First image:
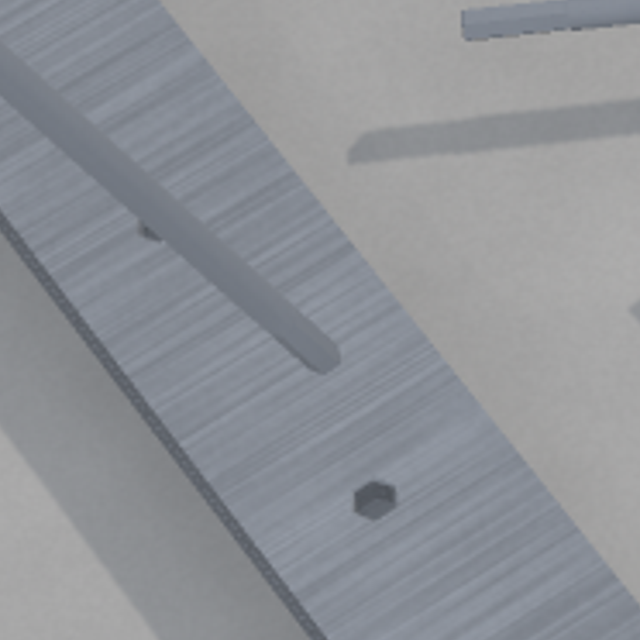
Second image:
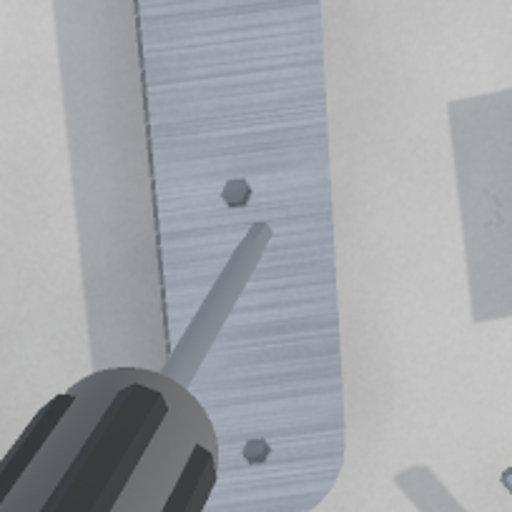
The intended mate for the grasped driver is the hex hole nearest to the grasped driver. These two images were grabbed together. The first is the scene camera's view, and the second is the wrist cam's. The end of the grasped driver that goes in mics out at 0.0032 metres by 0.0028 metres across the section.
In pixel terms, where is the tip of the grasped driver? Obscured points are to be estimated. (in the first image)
(325, 359)
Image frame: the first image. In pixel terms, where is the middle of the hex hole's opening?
(373, 498)
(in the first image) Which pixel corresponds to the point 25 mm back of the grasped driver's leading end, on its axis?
(205, 251)
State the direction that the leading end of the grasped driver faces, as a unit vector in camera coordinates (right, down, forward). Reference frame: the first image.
[0.23, 0.37, 0.90]
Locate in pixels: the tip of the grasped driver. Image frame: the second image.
(260, 233)
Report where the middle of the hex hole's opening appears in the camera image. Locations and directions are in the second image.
(236, 193)
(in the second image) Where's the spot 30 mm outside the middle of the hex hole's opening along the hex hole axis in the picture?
(271, 241)
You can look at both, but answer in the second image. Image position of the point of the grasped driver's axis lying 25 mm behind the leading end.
(231, 282)
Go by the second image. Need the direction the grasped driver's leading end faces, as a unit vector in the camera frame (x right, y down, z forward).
[0.23, -0.44, 0.87]
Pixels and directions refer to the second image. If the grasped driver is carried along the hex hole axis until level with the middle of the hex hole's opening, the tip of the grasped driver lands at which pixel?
(232, 194)
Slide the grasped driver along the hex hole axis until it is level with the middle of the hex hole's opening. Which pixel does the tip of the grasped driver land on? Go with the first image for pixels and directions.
(368, 501)
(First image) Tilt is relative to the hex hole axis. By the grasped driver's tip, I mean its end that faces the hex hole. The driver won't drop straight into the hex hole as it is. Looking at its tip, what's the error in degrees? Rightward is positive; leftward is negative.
+15.9°
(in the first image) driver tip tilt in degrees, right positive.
15.9
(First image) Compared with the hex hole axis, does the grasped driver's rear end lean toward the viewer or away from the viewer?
Toward
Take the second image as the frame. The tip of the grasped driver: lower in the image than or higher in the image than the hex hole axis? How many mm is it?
0 mm
